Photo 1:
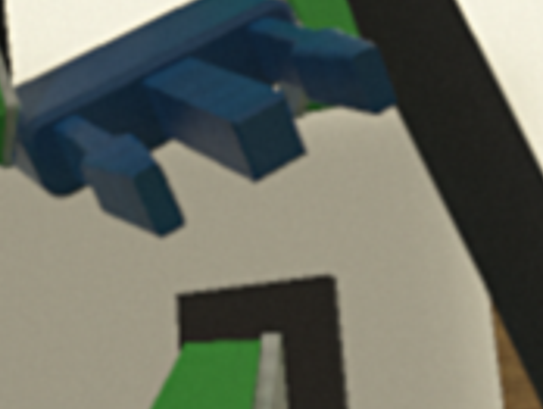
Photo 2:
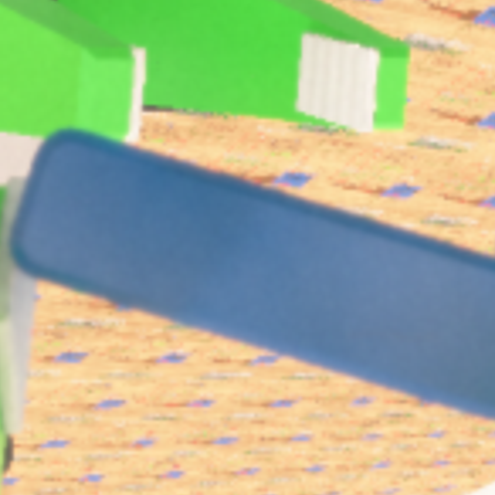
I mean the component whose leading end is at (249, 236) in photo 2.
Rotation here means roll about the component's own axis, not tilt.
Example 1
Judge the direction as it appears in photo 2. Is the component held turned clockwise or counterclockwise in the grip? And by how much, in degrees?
Clockwise, 19°
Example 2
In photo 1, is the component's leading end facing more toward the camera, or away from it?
Toward
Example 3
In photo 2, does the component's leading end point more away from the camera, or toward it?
Away
